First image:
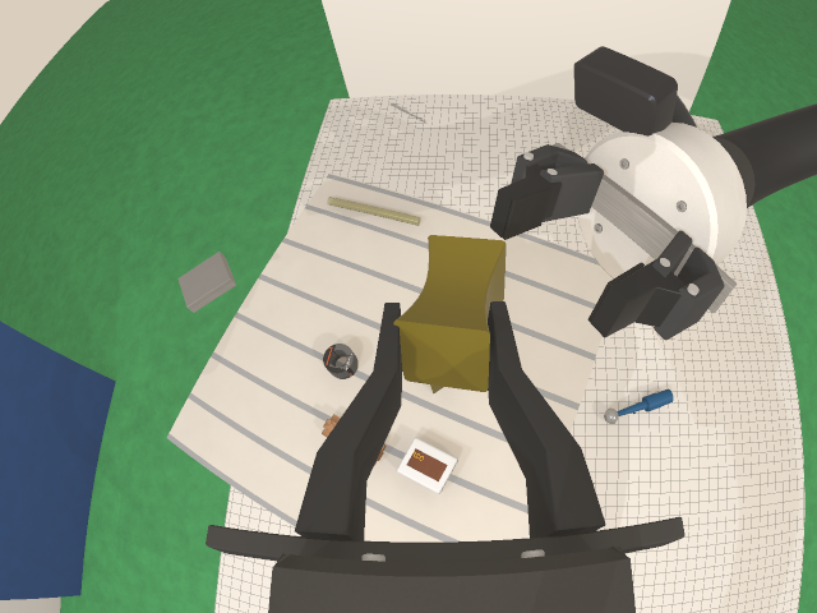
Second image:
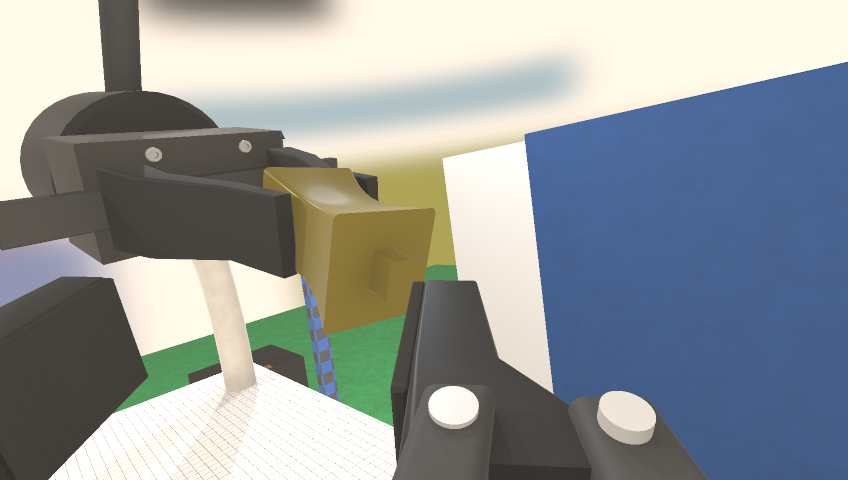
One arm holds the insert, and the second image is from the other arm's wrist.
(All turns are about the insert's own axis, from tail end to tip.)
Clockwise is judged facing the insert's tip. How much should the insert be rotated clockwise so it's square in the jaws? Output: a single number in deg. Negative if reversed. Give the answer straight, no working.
-5
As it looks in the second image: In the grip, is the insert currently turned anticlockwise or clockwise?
clockwise
